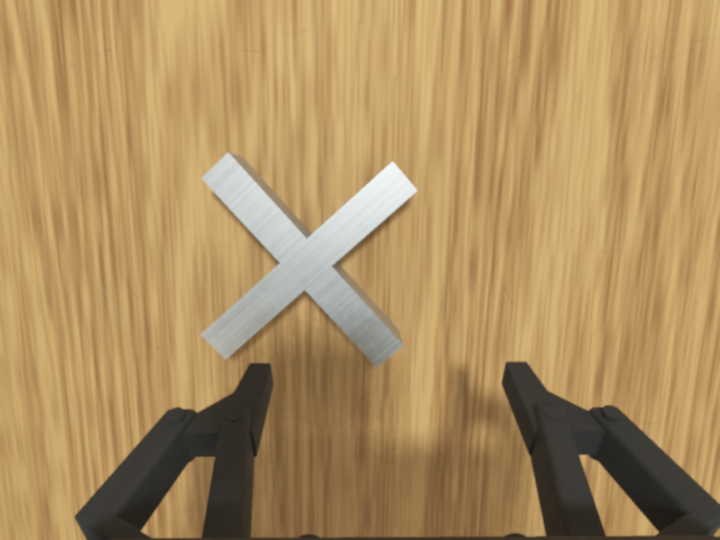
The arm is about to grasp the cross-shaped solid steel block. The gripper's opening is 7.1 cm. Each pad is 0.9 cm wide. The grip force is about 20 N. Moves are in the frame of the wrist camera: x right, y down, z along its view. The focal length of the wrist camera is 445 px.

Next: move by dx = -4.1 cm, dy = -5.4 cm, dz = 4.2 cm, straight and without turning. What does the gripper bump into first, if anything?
The cross-shaped solid steel block

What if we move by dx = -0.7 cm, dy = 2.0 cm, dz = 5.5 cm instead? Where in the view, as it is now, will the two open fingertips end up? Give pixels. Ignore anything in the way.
(280, 392) and (445, 391)

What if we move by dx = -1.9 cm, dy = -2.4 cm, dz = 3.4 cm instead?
(240, 291) and (425, 290)
